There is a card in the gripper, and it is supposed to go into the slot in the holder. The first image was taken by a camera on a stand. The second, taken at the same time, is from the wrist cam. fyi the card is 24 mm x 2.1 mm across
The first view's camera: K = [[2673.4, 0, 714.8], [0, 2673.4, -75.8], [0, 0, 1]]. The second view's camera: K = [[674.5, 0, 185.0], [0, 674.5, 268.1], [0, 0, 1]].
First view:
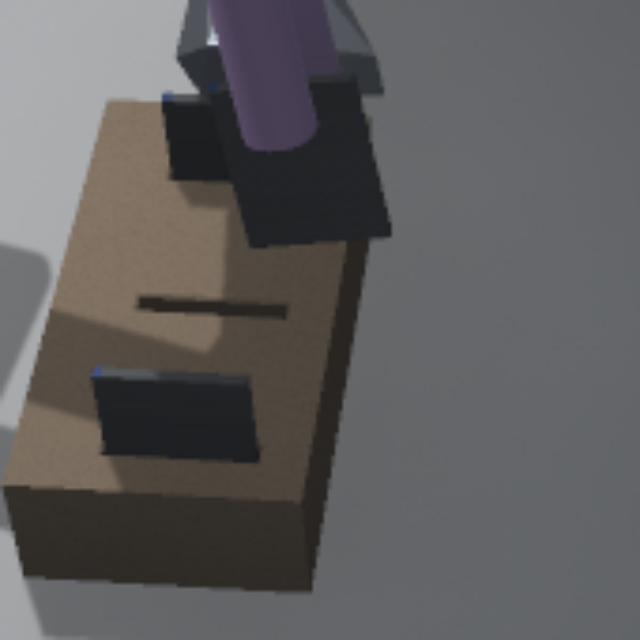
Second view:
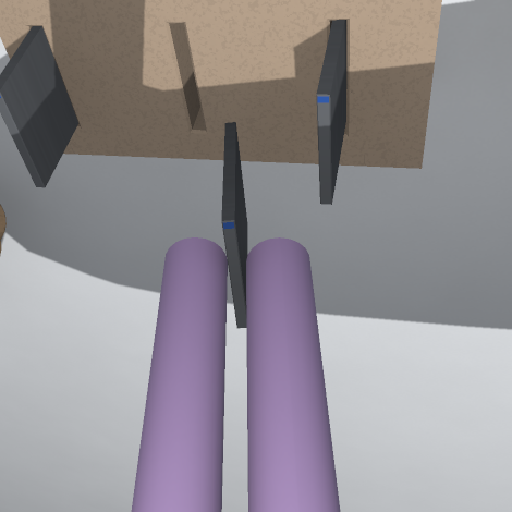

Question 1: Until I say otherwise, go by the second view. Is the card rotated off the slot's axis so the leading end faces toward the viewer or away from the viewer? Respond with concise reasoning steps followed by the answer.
Leading end at [236, 174]
30 mm back along its center line: [236, 270]
If it were straight, that would be at [202, 292]
The difference has a component of 25.4 px toward the viewer
At about 3.34 px/mm, that's 25.4 / 3.34 = 7.6 mm
Its tail end leans asin(7.6 / 30) = 15° that way, so its leading end points away from the viewer
So: Away
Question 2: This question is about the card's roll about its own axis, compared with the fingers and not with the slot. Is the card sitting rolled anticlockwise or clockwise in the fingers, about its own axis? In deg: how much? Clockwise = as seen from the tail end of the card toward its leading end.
Anticlockwise, 6°
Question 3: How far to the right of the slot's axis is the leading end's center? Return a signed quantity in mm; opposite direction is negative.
15.3
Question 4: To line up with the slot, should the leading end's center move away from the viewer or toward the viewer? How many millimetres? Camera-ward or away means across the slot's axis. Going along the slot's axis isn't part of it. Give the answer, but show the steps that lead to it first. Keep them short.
The second view: leading end at [236, 174], slot at [187, 81]
The first view: leading end at [321, 240], slot at [212, 306]
Let g be the gap along the axis, d the offset away from the second view's camera, and s the offset to the right in the second view
s ≈ 15.3 mm
In the second view it looks 13.0 mm out along the axis: 0.64 g + 0.76 d - 0.07 s = 13.0
In the first view it looks 8.1 mm out along the axis: 0.63 g - 0.48 d + 0.61 s = 8.1
Solving: g = 7.4 mm, d = 12.3 mm
So: Toward, 12.3 mm
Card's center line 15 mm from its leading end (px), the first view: [302, 167]
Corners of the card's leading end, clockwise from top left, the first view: [252, 241], [392, 230], [390, 238], [250, 249]
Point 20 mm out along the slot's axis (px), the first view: [202, 228]
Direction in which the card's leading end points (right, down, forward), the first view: [0.13, 0.86, 0.50]
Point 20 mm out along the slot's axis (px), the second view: [159, 151]
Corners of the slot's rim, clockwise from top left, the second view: [168, 24], [183, 24], [204, 131], [191, 131]
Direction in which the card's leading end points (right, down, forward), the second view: [0.06, -0.65, 0.76]
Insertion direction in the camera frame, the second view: [0.25, -0.78, 0.58]
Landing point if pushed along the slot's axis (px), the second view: [244, 150]
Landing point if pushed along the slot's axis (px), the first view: [323, 268]
